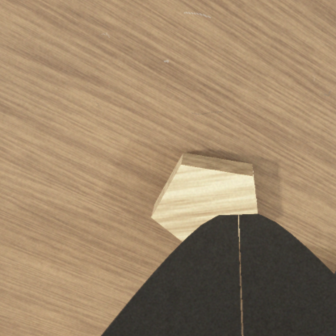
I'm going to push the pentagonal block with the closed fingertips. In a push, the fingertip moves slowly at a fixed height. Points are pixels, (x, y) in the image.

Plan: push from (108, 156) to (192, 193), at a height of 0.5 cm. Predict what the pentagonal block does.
It slides along with almost no turn.
